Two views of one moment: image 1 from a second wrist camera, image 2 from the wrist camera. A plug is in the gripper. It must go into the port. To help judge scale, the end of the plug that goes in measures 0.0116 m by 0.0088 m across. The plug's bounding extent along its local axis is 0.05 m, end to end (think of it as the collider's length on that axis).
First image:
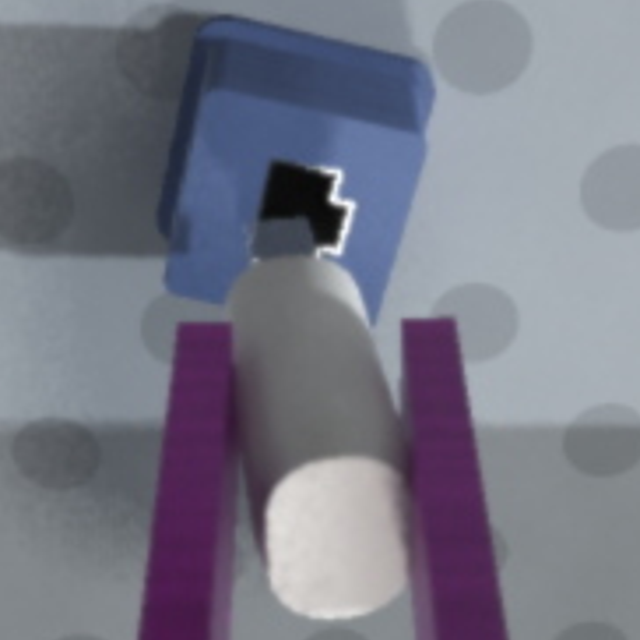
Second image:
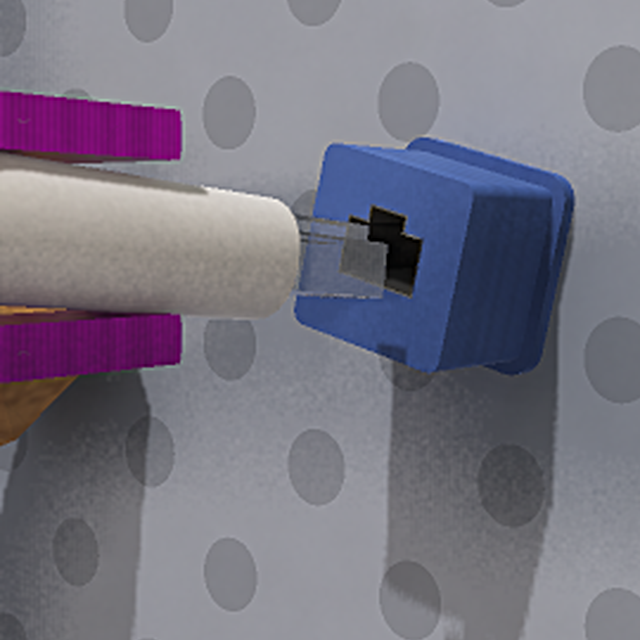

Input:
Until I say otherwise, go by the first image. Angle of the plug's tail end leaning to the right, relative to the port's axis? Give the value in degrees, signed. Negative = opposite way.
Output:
7

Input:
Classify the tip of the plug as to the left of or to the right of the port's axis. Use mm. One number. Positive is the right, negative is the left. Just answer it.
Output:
-2

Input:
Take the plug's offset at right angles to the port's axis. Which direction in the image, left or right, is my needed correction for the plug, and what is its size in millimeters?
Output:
Right, 2 mm

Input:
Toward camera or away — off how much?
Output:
3 mm away from the camera.

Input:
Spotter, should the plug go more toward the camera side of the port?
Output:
Yes

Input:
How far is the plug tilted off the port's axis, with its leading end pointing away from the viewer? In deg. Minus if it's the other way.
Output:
1

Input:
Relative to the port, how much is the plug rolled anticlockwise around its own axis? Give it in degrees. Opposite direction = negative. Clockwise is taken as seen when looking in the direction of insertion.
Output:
15
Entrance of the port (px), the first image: [292, 216]
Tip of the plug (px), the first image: [277, 268]
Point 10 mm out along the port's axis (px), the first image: [292, 258]
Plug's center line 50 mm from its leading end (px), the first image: [340, 537]
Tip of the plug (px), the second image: [351, 270]
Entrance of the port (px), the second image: [380, 255]
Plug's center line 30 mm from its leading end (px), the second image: [115, 244]
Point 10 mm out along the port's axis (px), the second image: [318, 257]
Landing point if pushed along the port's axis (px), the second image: [395, 269]
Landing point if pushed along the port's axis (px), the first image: [278, 237]

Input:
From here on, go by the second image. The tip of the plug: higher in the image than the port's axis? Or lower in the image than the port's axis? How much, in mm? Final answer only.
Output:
Lower, 2 mm

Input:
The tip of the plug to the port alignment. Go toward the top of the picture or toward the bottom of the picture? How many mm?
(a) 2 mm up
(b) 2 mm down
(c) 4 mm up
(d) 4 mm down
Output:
a
